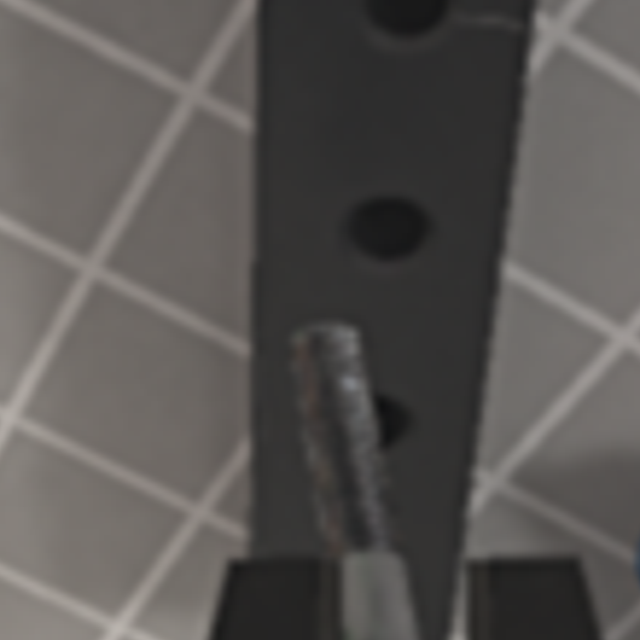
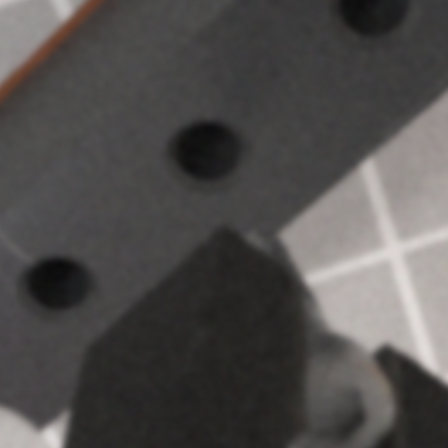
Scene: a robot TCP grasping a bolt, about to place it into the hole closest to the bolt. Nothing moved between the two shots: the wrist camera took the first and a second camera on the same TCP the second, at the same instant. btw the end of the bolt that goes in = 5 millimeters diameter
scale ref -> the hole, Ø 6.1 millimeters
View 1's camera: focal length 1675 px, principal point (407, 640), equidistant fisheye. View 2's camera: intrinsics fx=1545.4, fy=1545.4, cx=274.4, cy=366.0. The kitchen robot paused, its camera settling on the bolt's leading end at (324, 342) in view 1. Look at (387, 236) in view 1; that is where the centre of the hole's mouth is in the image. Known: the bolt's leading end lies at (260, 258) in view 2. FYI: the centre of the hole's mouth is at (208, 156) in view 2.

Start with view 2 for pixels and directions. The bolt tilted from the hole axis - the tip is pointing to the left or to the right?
left
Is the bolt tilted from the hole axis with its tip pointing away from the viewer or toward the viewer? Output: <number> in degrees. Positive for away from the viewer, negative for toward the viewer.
18.0
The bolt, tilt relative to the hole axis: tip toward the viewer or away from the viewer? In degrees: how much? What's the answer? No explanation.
away, 18.0°
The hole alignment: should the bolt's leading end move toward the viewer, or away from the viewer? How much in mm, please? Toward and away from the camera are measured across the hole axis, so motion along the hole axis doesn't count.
toward, 3 mm
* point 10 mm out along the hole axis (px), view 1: (387, 312)
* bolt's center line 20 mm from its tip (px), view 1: (369, 584)
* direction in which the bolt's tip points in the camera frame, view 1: [-0.17, -0.89, 0.43]
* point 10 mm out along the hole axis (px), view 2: (213, 216)
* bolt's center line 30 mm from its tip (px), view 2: (317, 379)
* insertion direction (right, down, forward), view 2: [-0.08, -0.61, 0.79]
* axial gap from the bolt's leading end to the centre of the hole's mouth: 13 mm
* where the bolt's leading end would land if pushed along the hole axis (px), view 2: (250, 180)
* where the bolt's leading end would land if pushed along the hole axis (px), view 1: (329, 242)
